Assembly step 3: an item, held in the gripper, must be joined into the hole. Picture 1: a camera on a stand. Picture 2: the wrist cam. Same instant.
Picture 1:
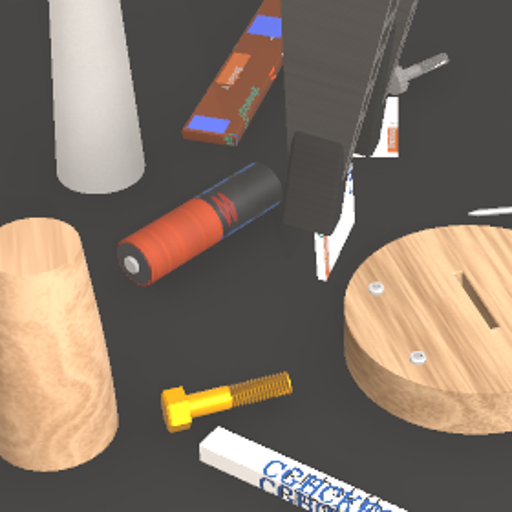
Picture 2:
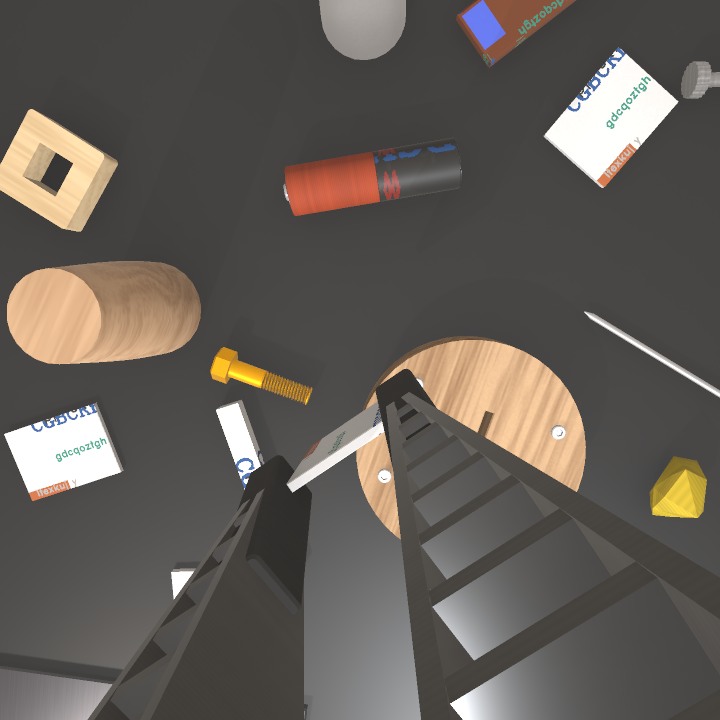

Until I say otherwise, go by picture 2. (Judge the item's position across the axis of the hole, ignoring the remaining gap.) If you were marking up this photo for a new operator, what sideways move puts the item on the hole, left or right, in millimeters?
Right, 35 mm
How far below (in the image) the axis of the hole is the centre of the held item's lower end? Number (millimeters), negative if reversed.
-14
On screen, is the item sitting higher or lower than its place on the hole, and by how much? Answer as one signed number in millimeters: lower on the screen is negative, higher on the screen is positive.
+14 mm
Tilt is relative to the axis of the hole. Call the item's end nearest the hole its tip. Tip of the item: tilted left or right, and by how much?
Right by 3°
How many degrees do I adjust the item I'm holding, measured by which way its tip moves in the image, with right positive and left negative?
-3°
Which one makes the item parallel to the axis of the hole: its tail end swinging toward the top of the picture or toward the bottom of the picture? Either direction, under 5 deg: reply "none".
none
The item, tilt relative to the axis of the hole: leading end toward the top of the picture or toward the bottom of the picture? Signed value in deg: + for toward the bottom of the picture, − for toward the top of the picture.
1
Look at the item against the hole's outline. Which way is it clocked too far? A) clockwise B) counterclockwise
A
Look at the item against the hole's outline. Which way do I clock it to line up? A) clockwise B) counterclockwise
B
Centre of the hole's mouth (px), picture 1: [476, 299]
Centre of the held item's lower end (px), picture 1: [336, 250]
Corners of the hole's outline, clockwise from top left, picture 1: [454, 273], [462, 271], [499, 326], [490, 328]
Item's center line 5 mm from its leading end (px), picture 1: [335, 234]
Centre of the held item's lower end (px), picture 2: [353, 422]
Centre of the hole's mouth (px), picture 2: [475, 449]
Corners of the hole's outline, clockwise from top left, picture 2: [485, 410], [493, 413], [465, 488], [458, 485]
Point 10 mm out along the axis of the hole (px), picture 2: [481, 459]
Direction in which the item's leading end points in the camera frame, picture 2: [0.07, -0.10, 0.99]
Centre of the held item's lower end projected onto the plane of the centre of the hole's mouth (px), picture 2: [357, 402]
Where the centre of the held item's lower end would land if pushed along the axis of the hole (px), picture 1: [336, 328]
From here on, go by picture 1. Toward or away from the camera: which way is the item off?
Toward the camera
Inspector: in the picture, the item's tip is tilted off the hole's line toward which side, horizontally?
Right
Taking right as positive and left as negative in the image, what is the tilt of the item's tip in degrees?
3°
